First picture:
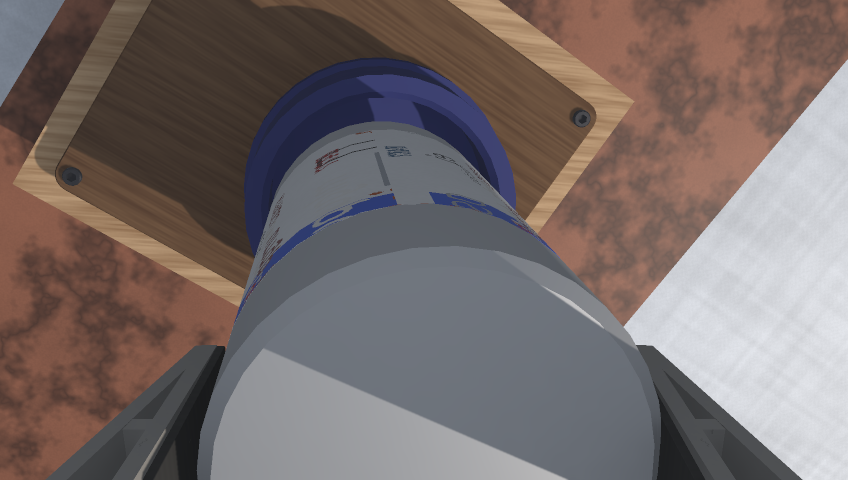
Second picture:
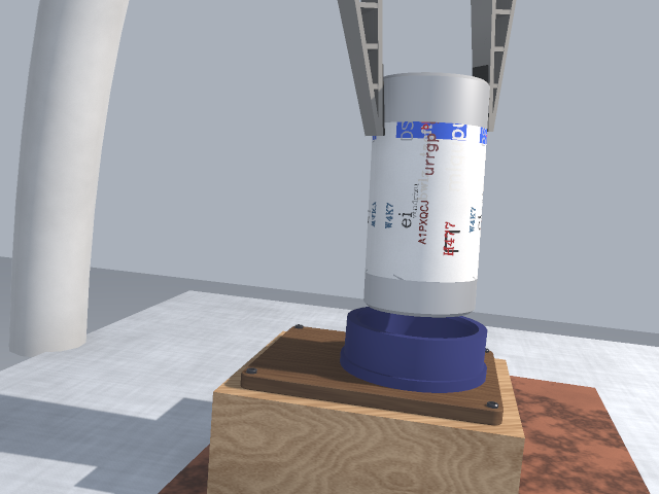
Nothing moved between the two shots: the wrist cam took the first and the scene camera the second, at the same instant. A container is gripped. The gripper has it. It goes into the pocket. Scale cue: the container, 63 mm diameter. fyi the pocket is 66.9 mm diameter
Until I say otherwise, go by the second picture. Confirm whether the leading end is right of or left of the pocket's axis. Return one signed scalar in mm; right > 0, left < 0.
0.4
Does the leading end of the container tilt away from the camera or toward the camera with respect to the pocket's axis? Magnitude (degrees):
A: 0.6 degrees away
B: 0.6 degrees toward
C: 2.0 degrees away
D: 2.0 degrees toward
D
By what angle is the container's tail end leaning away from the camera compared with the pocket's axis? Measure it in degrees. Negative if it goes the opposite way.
2.0
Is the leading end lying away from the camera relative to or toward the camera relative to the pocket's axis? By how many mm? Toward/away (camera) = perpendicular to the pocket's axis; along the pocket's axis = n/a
3.1 mm toward
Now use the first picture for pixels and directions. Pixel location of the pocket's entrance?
[383, 212]
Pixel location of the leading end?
[381, 230]
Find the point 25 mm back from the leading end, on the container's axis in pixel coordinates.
[387, 256]
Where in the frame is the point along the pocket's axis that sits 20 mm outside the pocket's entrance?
[388, 233]
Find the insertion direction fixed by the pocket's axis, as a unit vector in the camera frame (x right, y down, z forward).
[-0.13, -0.32, 0.94]
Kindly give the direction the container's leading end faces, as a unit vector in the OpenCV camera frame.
[-0.11, -0.27, 0.96]
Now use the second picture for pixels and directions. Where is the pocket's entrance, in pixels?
[416, 321]
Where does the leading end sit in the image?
[418, 307]
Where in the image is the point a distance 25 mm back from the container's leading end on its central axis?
[421, 263]
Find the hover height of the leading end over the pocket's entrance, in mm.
9.1
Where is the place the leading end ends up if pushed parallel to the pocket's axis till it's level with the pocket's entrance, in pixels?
[417, 322]
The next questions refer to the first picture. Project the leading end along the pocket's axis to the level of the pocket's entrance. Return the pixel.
[378, 221]
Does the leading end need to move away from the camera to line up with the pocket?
No
